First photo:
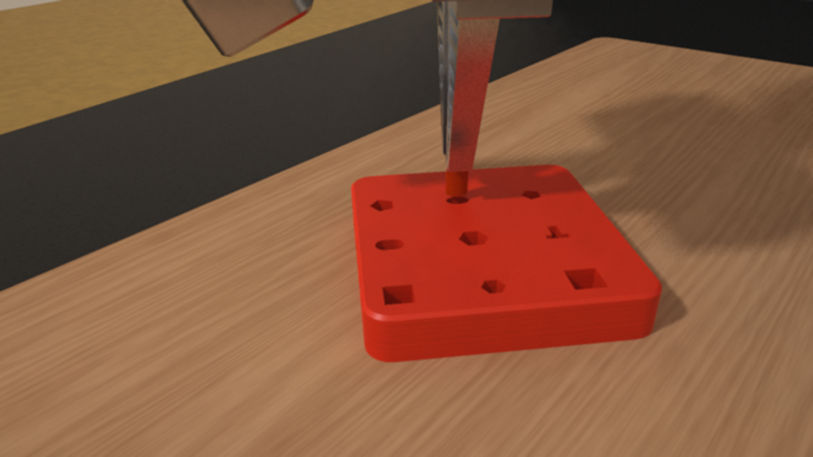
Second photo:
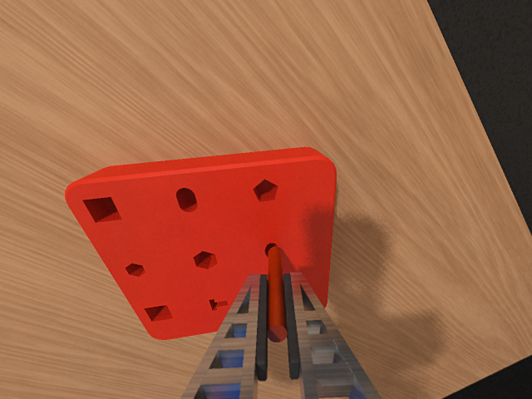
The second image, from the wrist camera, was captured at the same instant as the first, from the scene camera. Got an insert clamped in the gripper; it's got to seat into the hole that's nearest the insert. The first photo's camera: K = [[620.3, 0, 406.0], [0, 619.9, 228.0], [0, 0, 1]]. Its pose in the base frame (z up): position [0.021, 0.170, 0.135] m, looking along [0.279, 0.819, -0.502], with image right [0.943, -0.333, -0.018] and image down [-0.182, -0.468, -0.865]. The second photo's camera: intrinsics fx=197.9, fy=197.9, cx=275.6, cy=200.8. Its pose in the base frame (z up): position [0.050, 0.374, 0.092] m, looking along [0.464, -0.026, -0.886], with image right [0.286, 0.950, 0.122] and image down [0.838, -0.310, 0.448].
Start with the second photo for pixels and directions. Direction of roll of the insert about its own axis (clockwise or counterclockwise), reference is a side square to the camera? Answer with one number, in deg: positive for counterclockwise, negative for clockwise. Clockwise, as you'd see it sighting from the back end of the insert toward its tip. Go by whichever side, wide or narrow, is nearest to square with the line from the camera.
0

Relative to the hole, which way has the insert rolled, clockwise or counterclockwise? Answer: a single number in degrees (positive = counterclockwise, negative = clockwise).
-2

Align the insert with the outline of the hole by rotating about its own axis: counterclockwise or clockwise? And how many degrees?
counterclockwise, 2°

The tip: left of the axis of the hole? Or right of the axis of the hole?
right

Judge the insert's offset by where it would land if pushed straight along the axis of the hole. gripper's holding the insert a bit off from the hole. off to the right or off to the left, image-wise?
to the right

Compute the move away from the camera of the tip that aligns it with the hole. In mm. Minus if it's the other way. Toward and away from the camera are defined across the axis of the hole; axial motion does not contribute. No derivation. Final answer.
0.4
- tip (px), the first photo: x=456, y=192
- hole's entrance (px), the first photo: x=457, y=199
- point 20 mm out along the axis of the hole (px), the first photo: x=459, y=151
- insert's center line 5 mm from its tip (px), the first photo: x=456, y=181
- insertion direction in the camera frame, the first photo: [0.02, 0.86, 0.50]
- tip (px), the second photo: x=274, y=254
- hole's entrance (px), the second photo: x=272, y=251
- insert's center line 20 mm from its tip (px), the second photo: x=275, y=295
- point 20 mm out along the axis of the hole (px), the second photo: x=278, y=289
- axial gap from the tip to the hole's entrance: 2.8 mm
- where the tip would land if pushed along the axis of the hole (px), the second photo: x=273, y=250
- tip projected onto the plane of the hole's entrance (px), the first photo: x=456, y=199

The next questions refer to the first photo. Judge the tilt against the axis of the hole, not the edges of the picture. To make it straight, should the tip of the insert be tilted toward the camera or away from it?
The tip should be tilted 5° toward the camera.

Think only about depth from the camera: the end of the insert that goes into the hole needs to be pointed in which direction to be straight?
Toward the camera
